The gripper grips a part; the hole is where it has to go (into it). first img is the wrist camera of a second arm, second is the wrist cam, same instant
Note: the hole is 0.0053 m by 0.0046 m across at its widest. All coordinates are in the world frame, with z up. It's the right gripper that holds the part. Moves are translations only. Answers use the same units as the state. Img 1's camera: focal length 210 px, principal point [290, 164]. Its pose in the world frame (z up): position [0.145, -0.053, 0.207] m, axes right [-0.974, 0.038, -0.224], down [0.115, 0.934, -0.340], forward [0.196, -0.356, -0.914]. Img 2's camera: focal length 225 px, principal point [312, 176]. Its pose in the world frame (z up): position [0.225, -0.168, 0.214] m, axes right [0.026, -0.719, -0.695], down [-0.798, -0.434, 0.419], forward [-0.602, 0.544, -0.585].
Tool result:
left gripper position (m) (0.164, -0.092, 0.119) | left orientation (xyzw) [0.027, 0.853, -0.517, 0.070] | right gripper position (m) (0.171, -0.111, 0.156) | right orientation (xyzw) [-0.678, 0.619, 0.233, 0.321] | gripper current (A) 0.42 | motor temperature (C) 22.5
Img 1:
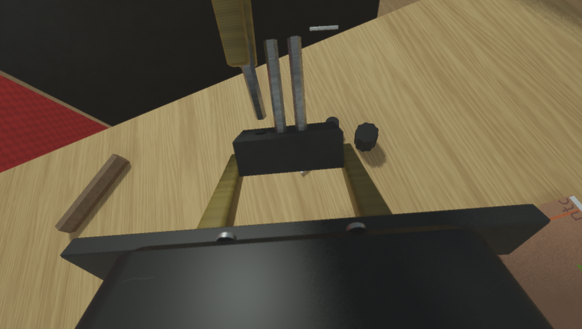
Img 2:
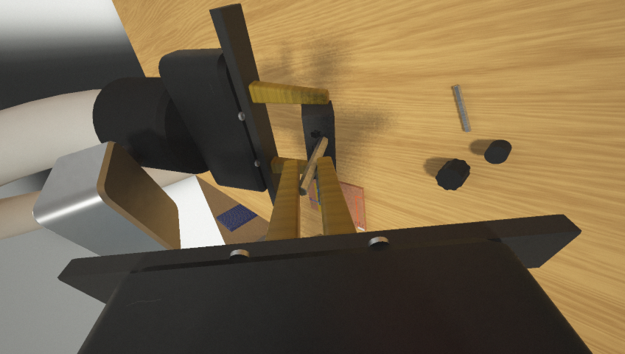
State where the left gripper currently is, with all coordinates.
(0.164, -0.092, 0.119)

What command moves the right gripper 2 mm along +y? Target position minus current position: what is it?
(0.000, 0.002, 0.000)

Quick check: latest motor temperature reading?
22.5 C
